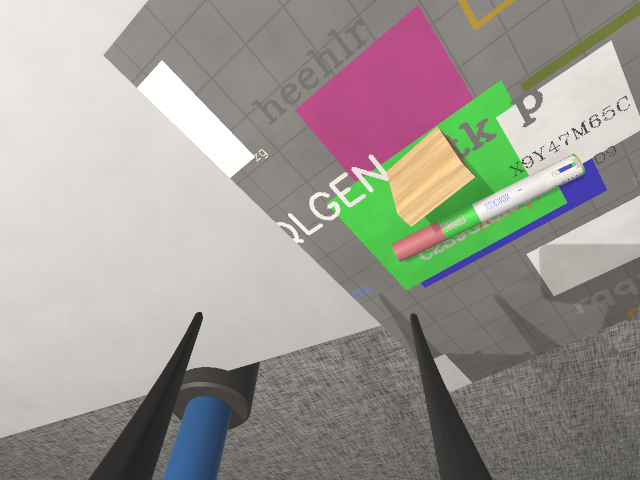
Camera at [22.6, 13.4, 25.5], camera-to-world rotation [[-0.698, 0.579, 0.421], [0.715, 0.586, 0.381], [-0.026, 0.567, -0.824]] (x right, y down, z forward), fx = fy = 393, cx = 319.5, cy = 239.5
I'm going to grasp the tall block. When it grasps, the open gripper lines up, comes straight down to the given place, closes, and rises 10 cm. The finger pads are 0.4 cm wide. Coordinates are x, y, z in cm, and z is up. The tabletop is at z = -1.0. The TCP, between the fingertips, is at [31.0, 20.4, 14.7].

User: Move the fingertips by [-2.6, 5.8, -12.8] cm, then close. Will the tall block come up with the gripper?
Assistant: No

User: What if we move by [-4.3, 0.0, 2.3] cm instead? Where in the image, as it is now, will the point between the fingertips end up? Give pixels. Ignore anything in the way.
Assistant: [403, 298]

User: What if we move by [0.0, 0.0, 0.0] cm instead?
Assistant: [304, 315]

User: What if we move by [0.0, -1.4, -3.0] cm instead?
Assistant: [286, 249]

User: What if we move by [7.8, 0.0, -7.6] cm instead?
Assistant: [227, 290]
